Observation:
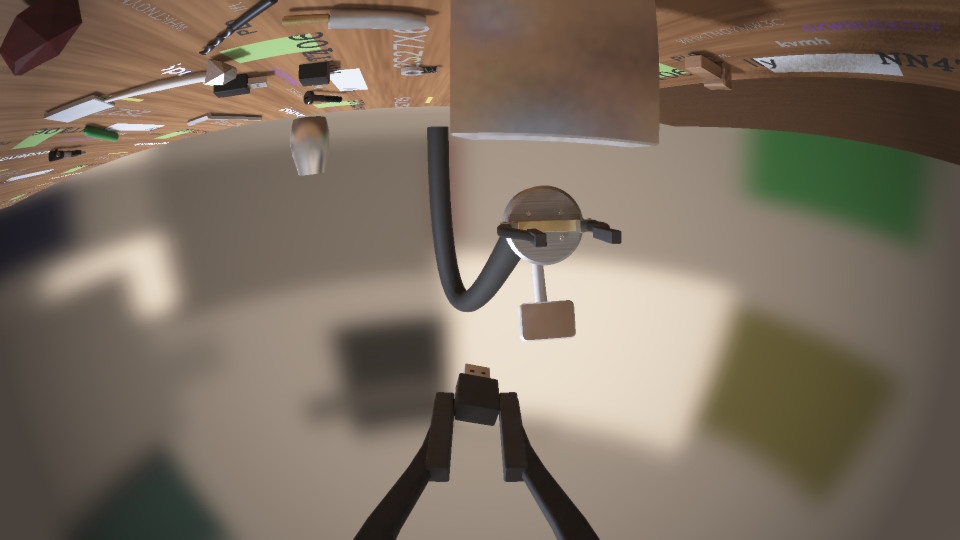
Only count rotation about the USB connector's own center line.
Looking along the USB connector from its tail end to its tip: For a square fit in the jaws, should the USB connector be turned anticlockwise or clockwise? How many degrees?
13° anticlockwise

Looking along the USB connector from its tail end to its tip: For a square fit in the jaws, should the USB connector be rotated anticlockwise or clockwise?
anticlockwise

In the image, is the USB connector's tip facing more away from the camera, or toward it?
away
